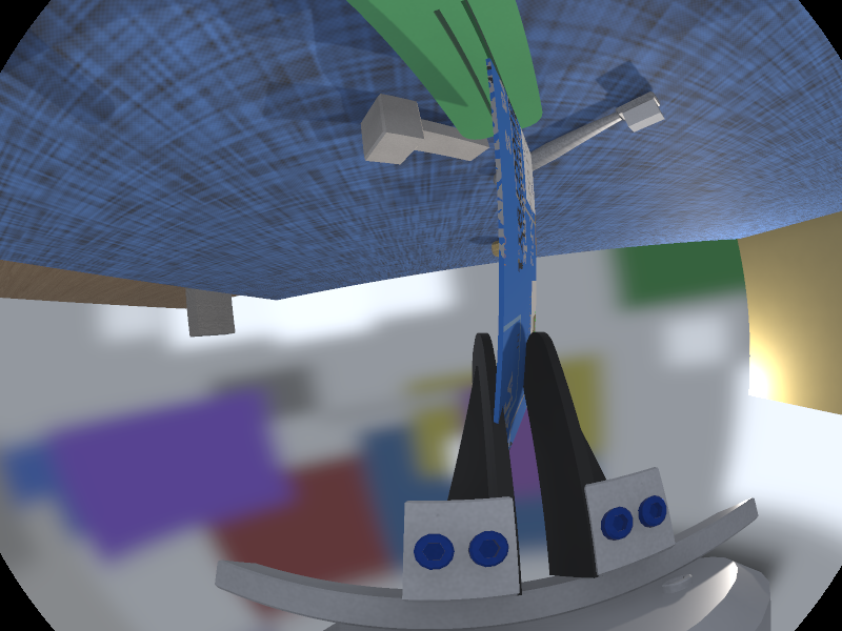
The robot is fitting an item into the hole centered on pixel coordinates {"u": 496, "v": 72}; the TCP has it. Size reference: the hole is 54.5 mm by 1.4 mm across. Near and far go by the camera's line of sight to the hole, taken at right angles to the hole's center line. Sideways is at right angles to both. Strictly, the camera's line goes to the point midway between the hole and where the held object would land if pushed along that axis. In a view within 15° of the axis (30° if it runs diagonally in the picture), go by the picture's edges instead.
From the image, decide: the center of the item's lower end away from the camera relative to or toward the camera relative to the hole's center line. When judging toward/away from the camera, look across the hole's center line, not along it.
away
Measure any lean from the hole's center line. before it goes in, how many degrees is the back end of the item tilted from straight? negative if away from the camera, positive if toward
-3°
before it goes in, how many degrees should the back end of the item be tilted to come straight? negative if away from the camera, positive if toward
+3°
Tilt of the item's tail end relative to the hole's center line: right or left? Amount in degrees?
left, 11 degrees
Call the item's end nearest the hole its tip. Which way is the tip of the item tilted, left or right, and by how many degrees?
Right, 11 degrees
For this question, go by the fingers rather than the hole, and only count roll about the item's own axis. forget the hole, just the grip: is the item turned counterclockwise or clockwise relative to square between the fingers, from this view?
counterclockwise
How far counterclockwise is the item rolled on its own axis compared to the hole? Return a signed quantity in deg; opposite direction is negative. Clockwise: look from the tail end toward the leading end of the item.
2
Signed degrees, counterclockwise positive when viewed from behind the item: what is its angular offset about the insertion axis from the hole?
+2
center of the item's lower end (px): (515, 118)
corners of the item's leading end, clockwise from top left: (487, 62), (491, 61), (530, 152), (527, 153)
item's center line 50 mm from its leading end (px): (523, 303)
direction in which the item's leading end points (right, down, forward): [-0.01, -0.99, -0.11]
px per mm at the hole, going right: 3.6
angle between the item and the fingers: 51 degrees
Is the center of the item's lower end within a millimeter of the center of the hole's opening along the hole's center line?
no
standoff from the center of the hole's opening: 13.3 mm
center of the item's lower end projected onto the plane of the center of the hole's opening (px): (502, 84)
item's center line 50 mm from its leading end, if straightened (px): (562, 300)
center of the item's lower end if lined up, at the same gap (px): (510, 107)
